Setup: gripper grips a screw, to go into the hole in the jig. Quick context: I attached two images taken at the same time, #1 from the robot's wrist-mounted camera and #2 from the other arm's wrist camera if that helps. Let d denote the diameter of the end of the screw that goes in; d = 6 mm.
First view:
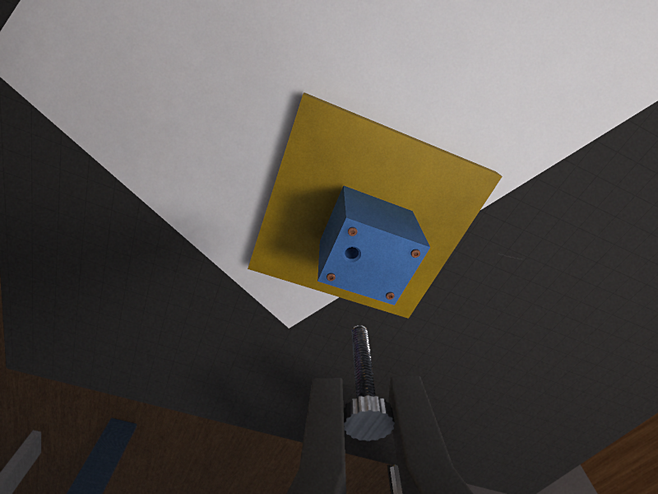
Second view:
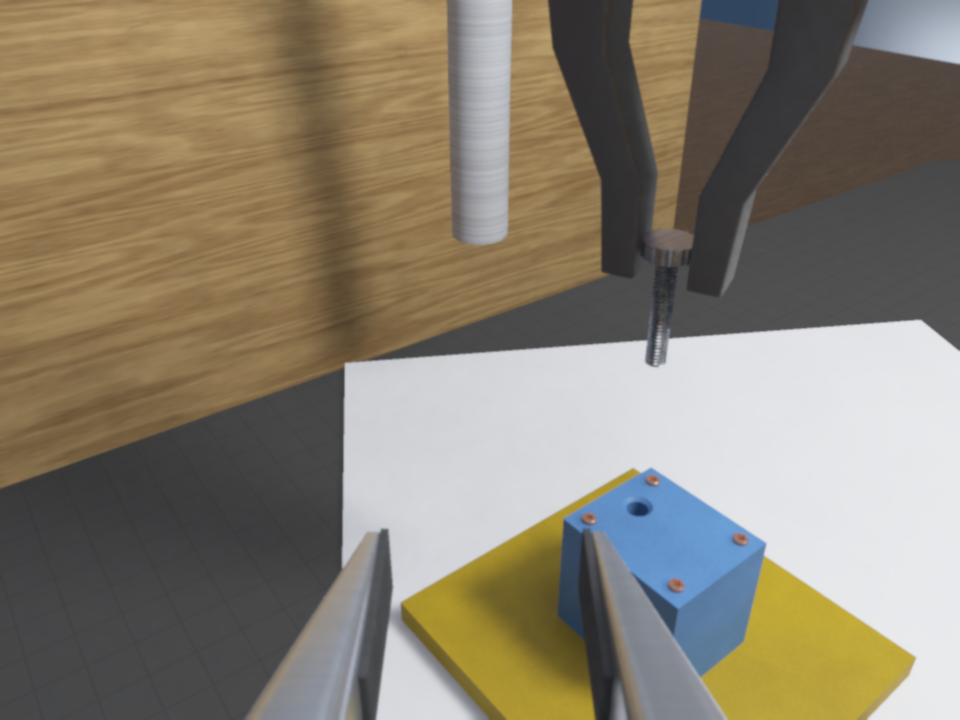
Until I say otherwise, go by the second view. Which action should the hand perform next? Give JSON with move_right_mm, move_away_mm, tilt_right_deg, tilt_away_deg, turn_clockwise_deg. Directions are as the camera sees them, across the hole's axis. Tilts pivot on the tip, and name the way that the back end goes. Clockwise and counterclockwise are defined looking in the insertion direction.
{"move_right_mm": 0.0, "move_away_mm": 0.5, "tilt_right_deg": 0, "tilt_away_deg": 0, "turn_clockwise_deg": 0}
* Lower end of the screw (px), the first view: (359, 330)
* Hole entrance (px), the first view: (351, 254)
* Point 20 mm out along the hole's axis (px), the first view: (354, 277)
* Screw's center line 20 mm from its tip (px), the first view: (364, 375)
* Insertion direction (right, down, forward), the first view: [0.01, -0.51, 0.86]
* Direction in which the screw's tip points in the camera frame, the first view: [0.01, -0.51, 0.86]
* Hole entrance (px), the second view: (637, 506)
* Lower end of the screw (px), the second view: (655, 362)
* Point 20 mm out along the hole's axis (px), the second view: (643, 455)
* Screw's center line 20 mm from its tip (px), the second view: (662, 298)
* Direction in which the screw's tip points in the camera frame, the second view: [0.00, 0.86, 0.52]
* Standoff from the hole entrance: 53 mm
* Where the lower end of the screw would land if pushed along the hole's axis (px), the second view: (637, 507)
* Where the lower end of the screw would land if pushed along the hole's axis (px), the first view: (352, 255)
